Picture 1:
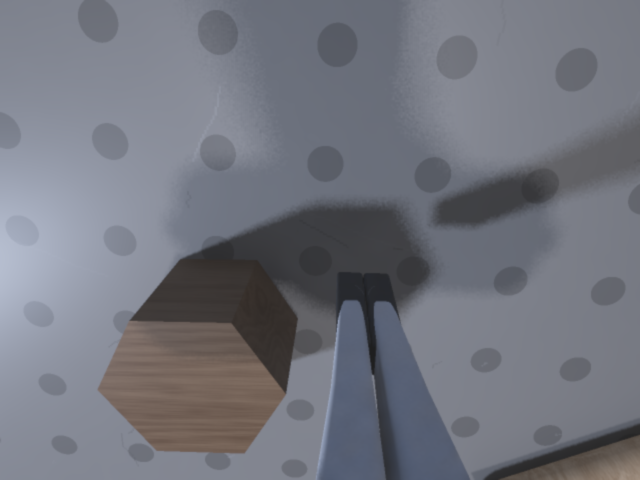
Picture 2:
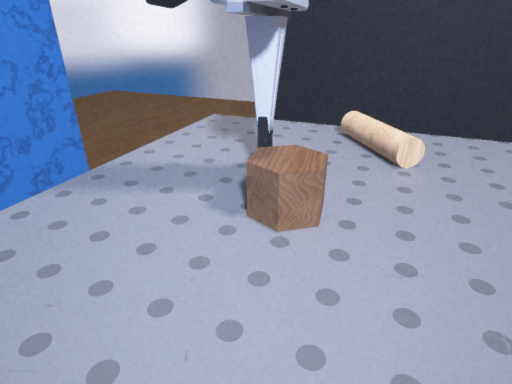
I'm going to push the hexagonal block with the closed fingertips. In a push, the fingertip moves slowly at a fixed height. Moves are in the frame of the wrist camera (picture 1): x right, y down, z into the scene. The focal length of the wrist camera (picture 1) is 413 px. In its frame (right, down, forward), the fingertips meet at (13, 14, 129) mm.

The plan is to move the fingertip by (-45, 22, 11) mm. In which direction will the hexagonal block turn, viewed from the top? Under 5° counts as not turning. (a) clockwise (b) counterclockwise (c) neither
c

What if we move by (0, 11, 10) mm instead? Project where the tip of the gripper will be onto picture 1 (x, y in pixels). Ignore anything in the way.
(359, 316)

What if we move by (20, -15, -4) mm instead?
(429, 238)
